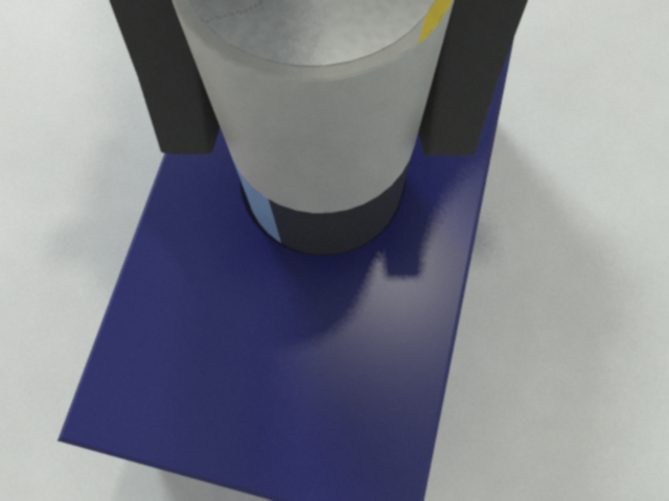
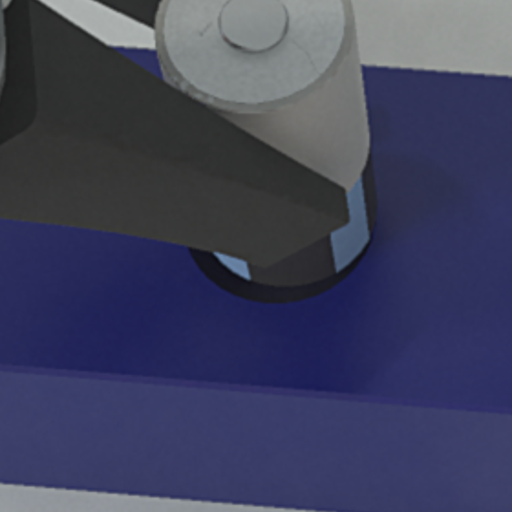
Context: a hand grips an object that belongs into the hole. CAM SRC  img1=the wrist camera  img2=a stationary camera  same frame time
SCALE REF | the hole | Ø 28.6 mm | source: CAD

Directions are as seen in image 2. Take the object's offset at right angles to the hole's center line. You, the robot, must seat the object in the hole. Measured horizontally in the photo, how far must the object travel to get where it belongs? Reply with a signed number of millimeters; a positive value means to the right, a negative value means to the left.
-1.6 mm
